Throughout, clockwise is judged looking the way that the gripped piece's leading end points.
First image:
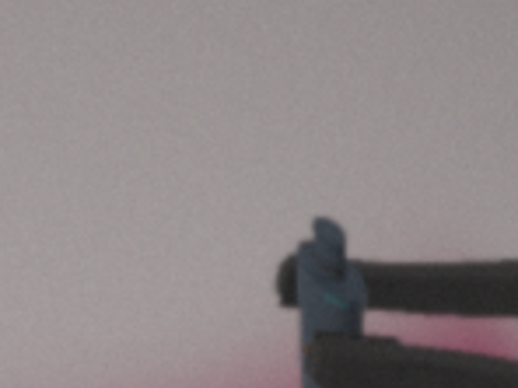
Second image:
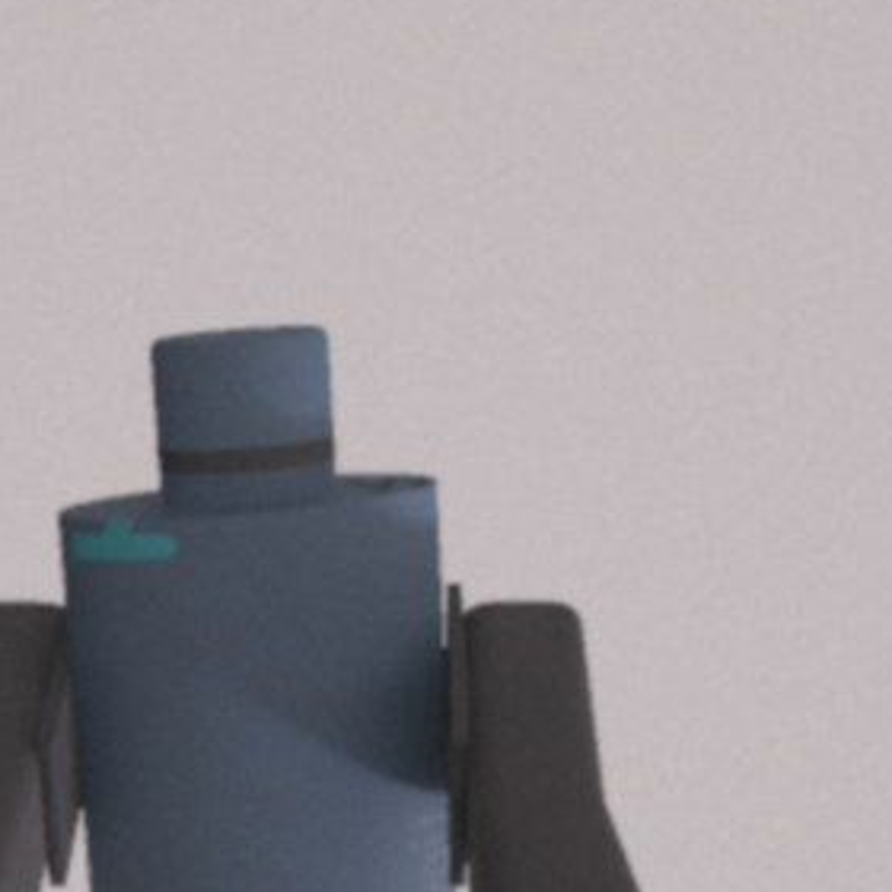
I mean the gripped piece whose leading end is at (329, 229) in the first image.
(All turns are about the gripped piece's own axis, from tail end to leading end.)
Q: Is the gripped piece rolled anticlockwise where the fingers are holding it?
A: no
